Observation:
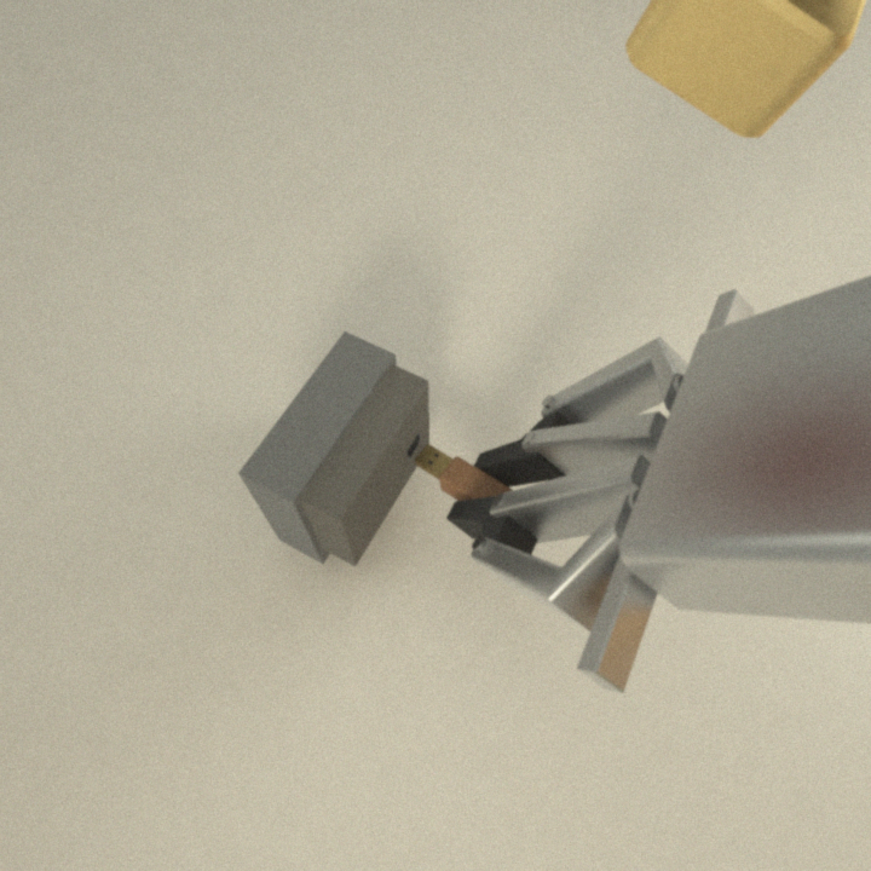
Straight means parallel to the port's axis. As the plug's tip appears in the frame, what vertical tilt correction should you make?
Tip tilted down
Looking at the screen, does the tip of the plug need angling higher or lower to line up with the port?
Lower
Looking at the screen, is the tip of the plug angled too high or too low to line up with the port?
Too high
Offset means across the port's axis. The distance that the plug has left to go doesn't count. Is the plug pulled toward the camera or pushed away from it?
pushed
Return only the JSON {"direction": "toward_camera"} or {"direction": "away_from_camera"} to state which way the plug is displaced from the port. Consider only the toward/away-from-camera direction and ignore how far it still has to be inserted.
{"direction": "away_from_camera"}
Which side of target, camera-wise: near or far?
Far.
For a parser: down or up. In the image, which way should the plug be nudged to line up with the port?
up
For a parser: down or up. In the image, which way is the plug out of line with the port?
down
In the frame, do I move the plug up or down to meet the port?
up
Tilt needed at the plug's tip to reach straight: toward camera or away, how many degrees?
Toward, 8°
